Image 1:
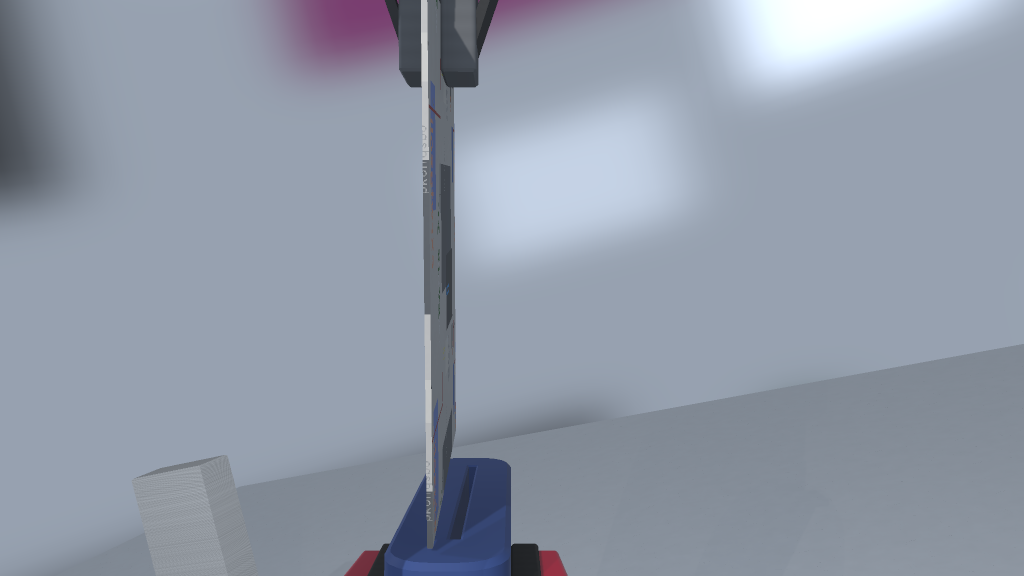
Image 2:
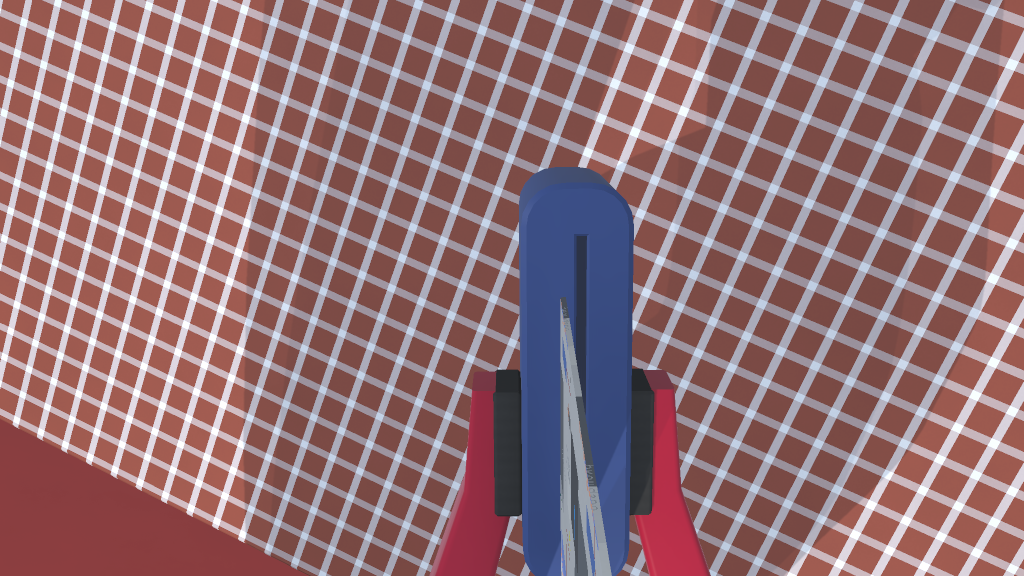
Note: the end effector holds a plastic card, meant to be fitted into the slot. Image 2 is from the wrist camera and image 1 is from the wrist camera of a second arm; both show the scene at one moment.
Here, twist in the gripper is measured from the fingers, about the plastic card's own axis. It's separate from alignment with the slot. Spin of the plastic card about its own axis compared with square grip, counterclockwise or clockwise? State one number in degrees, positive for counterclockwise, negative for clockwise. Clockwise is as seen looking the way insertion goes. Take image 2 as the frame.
0

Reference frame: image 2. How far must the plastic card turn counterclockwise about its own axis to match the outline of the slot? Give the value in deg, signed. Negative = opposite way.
-1

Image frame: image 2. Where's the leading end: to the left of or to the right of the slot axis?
left

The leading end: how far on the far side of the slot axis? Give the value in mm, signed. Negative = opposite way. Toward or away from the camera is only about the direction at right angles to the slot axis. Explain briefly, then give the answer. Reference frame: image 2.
Image 2: leading end at (563, 438), slot at (581, 386)
Image 1: leading end at (444, 479), slot at (465, 495)
Let g be the gap along the axis, d the offset away from image 2's camera, and s the offset to the right in image 2
s ≈ -5.0 mm
In image 2 it looks 8.2 mm out along the axis: 0.3 g + 0.95 d + 0.04 s = 8.2
In image 1 it looks 3.0 mm out along the axis: 0.97 g - 0.25 d + 0.03 s = 3.0
Solving: g = 5.1 mm, d = 7.2 mm
Answer: 7.2

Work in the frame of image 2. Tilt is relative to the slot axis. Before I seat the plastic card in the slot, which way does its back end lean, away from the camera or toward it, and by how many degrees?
Away from the camera, by 9 degrees.

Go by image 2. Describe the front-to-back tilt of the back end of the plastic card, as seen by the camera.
Leaning away from the camera
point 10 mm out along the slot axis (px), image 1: (465, 445)
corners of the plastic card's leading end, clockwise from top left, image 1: (451, 433), (455, 433), (433, 544), (428, 544)
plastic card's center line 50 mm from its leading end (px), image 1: (442, 217)
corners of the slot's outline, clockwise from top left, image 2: (576, 239), (587, 239), (585, 525), (575, 525)
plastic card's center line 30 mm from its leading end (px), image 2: (574, 536)
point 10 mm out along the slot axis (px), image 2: (585, 403)
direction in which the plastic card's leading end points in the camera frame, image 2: [-0.01, -0.36, 0.93]
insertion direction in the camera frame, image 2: [0.00, -0.20, 0.98]
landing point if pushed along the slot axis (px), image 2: (561, 428)
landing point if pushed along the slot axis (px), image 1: (444, 505)
